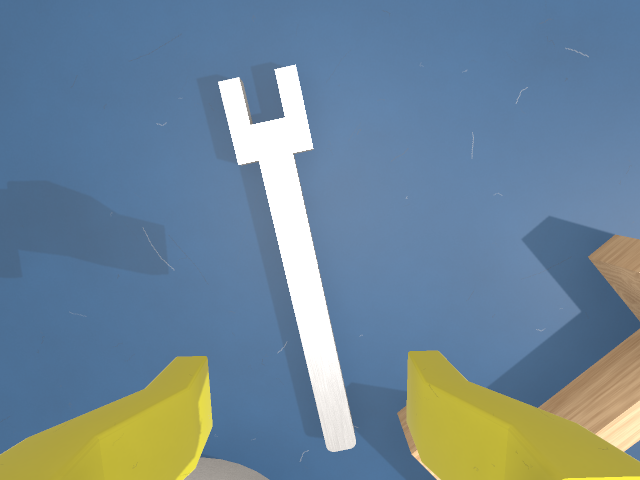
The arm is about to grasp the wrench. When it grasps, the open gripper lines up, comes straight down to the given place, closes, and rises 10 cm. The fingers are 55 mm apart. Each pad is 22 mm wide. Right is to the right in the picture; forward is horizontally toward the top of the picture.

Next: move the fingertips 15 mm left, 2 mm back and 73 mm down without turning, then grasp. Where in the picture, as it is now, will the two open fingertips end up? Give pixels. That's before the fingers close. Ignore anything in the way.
(222, 307) and (338, 304)

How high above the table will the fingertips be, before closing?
5 mm

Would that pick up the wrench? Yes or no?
Yes

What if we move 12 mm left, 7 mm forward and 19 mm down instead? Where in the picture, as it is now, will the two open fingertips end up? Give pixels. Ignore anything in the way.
(187, 340) and (355, 336)

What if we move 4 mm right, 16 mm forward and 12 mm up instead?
(209, 359) and (437, 353)

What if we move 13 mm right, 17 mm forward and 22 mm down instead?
(266, 306) and (432, 302)
